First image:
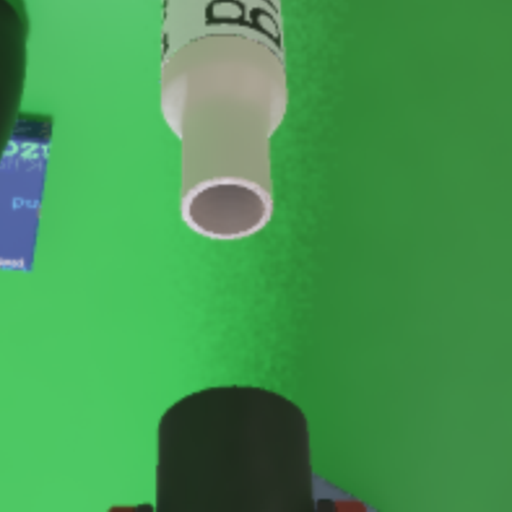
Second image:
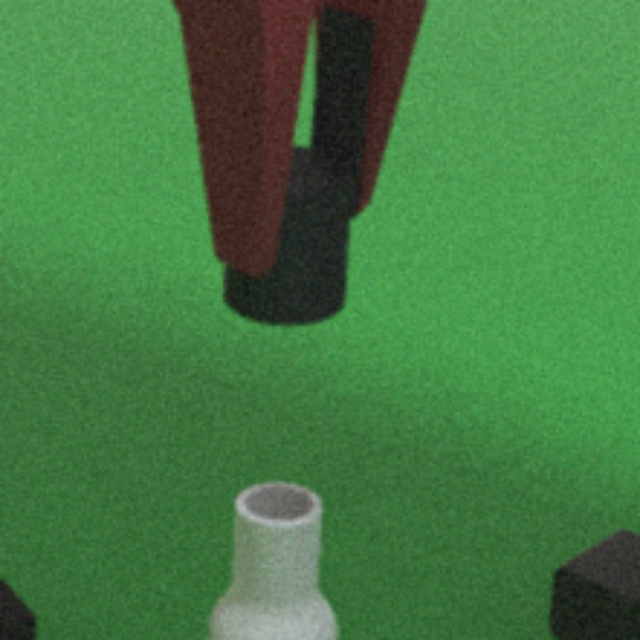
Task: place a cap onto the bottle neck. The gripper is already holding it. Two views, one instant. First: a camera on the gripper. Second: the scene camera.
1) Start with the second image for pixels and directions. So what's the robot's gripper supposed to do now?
It's lined up and straight, so push it straight on.
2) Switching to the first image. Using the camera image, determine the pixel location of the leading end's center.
(232,428)
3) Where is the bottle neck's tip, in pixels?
(226,209)
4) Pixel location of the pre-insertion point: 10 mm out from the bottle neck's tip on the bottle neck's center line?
(228,283)
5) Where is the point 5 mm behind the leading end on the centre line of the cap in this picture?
(234,477)
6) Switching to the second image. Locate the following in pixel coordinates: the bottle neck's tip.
(278,503)
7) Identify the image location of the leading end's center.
(284,299)
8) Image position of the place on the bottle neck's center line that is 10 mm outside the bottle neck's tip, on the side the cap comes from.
(282,430)
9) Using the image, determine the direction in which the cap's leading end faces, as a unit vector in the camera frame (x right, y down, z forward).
[-0.01, 0.89, 0.46]
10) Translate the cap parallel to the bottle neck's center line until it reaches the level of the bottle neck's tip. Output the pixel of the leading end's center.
(275,502)
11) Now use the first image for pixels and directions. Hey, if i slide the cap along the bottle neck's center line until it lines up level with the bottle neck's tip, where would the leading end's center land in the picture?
(226,206)
